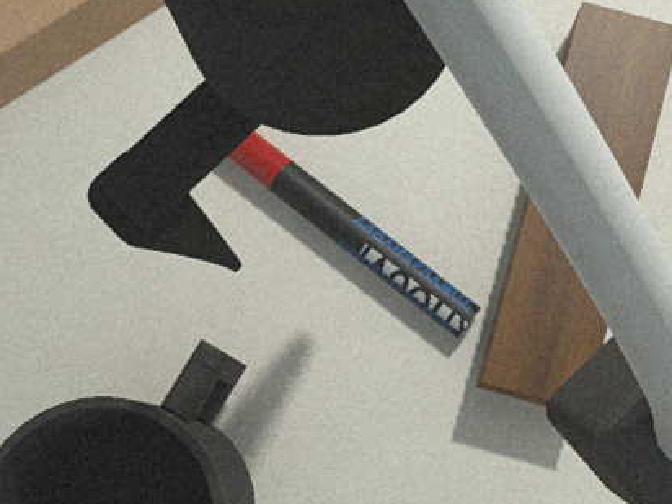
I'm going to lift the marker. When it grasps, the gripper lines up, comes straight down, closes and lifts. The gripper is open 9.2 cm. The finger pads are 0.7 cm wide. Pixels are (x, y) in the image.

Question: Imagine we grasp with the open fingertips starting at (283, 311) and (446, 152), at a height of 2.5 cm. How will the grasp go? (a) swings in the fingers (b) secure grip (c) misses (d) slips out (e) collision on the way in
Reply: c
